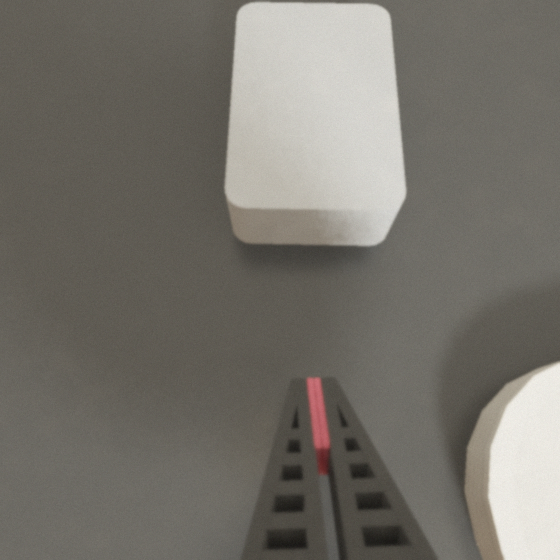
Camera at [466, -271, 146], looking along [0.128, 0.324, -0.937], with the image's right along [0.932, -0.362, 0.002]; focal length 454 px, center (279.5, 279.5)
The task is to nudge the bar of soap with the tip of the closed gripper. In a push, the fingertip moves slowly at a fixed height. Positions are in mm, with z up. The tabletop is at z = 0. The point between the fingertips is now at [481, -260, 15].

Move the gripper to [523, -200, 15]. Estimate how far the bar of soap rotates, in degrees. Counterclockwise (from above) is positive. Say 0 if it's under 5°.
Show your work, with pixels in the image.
The push goes from [313, 391] to [361, 173].
In the image, it goes mostly up.
The center of mass is at [311, 121]. Projected to the push's height, it's at [312, 116].
The push's line passes right of the center of mass.
Pushing up, right of the center of mass, turns it counterclockwise.
Answer: 11
